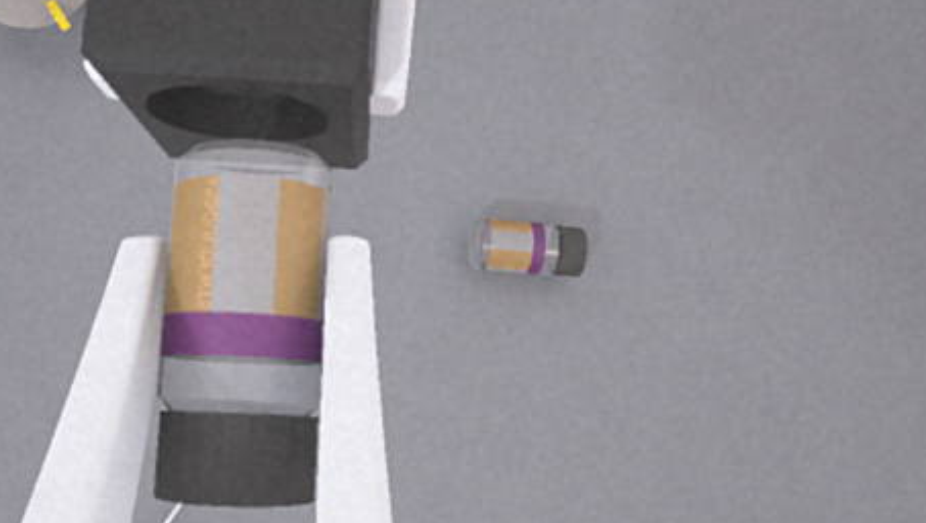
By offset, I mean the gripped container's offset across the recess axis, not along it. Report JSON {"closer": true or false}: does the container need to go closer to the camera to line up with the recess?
{"closer": false}
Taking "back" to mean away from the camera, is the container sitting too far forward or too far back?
too far forward
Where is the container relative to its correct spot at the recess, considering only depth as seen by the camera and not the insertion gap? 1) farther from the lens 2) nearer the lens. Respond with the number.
2
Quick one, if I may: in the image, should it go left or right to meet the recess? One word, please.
left
